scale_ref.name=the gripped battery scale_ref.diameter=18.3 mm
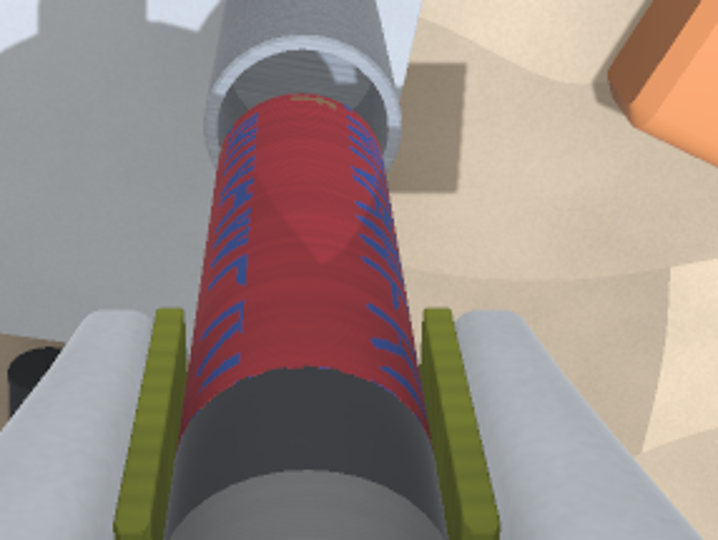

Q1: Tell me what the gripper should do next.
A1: It's lined up and straight, so guide it straight in.
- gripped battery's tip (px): [300, 169]
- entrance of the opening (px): [302, 130]
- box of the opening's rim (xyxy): [217, 49, 388, 206]
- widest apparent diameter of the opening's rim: 171 px
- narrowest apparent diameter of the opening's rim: 156 px
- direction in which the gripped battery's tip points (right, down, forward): [0.00, -0.43, 0.90]
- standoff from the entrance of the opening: 10 mm
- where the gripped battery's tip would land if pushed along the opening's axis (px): [300, 131]
